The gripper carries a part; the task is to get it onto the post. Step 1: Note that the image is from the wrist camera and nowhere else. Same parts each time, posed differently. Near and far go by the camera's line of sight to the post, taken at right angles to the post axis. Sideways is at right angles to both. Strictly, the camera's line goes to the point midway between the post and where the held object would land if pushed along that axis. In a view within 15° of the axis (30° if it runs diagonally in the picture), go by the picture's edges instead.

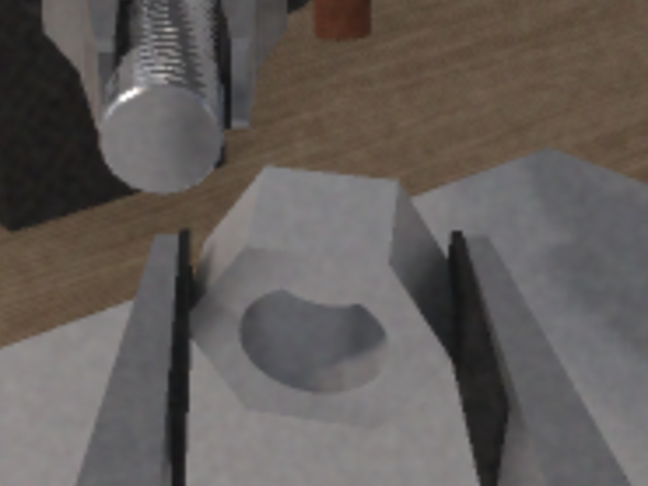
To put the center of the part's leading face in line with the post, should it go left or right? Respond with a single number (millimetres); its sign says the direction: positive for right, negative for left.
-25.1
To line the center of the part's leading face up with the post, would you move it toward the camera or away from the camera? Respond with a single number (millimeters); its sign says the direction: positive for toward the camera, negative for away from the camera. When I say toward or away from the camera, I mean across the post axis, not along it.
11.1
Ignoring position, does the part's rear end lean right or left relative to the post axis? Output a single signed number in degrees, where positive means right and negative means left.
-10.8
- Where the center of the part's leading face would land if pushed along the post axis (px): (321, 201)

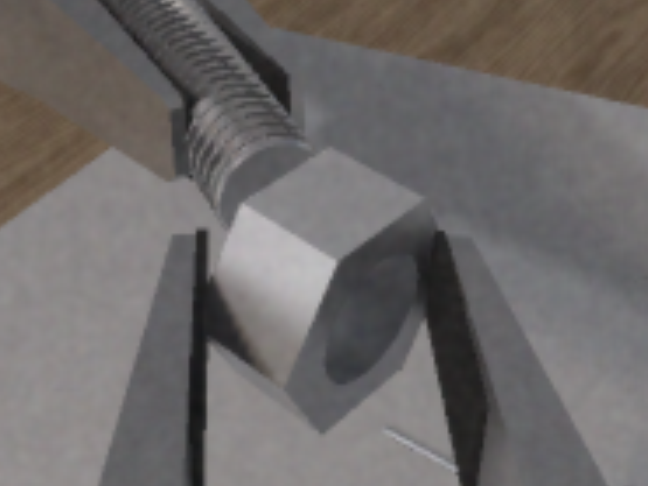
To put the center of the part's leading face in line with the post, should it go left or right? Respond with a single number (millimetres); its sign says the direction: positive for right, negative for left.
4.7
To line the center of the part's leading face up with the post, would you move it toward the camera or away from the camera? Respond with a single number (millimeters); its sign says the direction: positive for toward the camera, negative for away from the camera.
-3.7
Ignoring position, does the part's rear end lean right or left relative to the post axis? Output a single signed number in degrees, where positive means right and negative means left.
21.3
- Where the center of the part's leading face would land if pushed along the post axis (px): (238, 194)

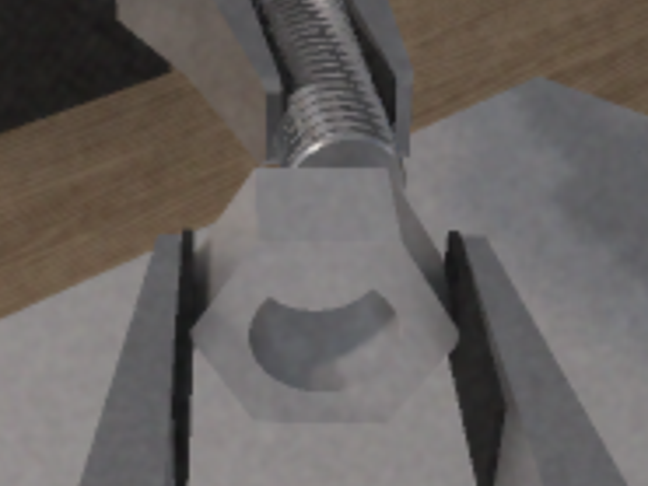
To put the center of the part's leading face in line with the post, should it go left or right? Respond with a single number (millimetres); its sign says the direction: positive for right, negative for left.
6.8
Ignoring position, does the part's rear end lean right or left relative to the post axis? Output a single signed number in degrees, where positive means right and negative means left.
-3.9
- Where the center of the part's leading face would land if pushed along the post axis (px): (304, 197)

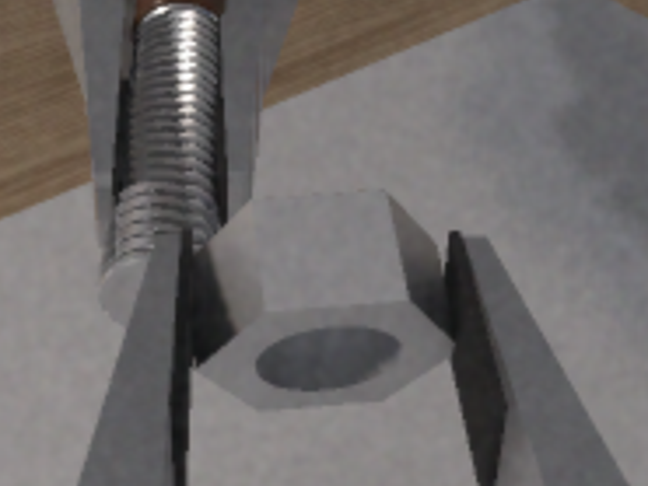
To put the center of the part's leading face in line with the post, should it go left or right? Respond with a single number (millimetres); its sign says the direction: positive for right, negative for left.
-23.5
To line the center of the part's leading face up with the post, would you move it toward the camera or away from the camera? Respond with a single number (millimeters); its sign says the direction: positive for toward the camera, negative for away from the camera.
-20.4
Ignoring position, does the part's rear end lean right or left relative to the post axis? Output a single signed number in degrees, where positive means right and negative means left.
7.7
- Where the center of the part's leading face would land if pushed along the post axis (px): (310, 218)

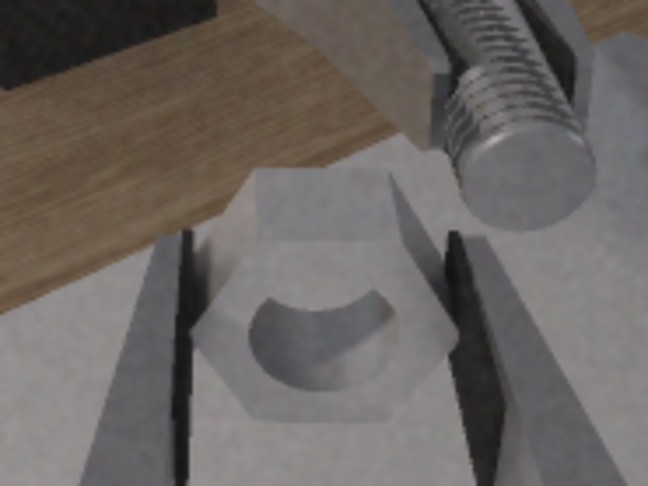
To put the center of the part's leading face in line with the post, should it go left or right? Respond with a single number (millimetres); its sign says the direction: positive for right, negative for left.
32.2
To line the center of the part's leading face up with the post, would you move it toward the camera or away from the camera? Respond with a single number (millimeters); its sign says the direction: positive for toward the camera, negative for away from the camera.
3.3
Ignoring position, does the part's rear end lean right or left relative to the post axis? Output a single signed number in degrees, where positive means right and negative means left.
-1.5
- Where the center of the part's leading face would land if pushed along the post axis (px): (316, 252)

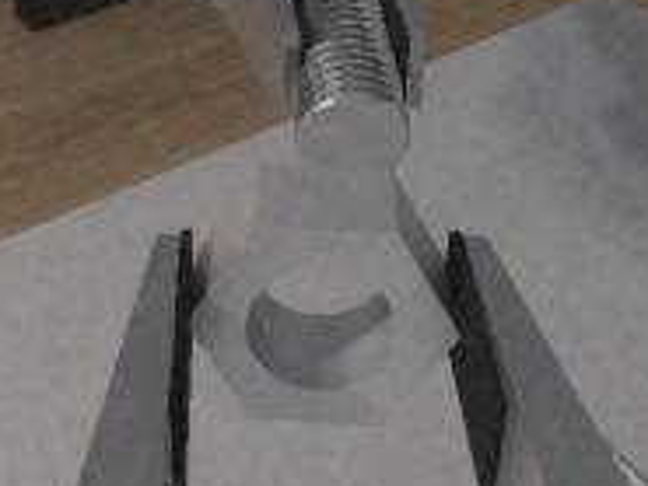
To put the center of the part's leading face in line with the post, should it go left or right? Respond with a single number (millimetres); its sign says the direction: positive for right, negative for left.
7.2
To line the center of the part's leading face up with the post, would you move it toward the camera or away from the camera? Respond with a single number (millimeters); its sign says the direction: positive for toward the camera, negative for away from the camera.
-3.4
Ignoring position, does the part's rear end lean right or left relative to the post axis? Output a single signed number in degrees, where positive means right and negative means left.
-2.0
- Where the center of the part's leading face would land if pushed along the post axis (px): (309, 130)

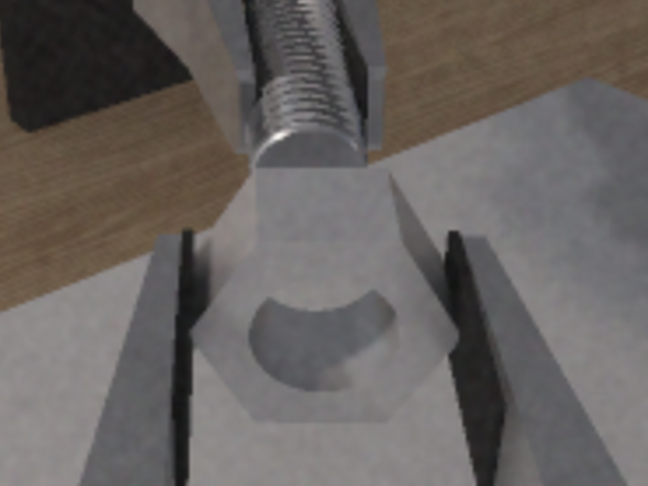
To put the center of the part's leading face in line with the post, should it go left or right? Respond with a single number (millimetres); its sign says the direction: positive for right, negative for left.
0.0
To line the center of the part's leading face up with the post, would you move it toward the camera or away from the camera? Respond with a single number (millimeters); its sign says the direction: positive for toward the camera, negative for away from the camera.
0.0
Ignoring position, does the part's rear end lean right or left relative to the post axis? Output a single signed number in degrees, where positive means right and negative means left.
0.0
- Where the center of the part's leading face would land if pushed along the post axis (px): (309, 177)
